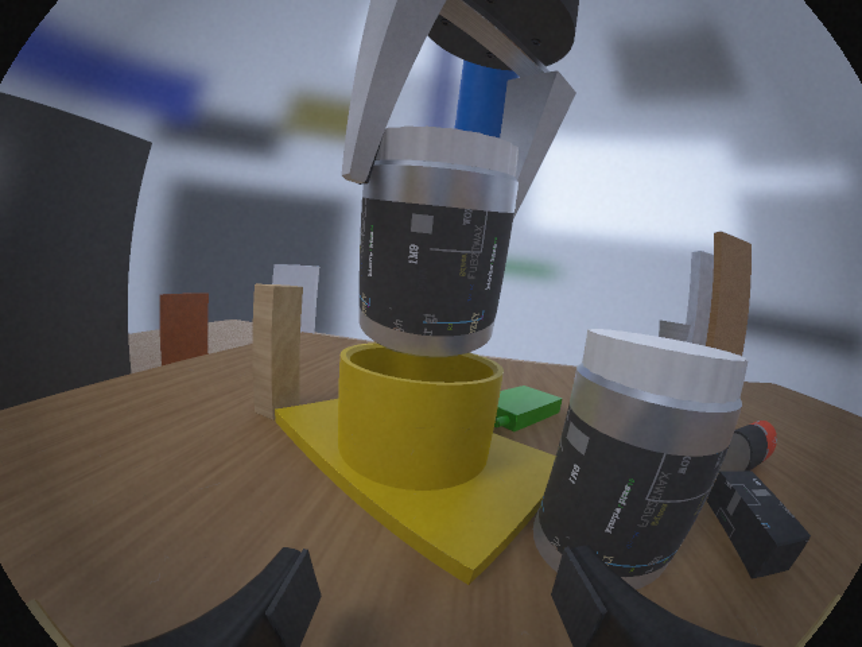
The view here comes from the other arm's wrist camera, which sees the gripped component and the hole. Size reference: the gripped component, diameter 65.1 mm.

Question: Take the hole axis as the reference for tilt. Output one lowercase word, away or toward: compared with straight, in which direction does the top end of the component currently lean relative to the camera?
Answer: toward
